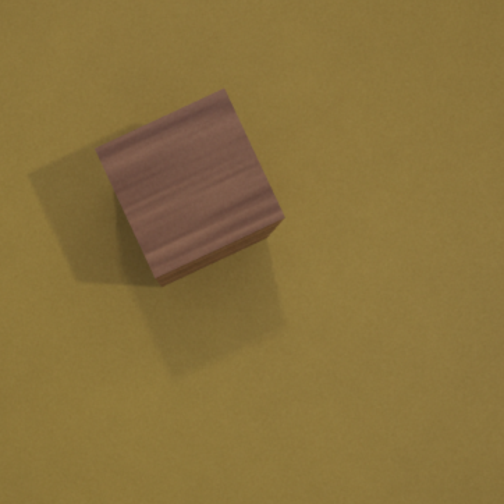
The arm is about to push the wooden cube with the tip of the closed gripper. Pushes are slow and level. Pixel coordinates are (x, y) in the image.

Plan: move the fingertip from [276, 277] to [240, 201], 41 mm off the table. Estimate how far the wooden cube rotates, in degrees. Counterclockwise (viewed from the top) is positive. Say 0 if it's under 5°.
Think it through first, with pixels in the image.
In the image, it goes mostly up.
The center of mass is at [189, 198].
The push's line passes right of the center of mass.
Pushing up, right of the center of mass, turns it counterclockwise.
Answer: 28
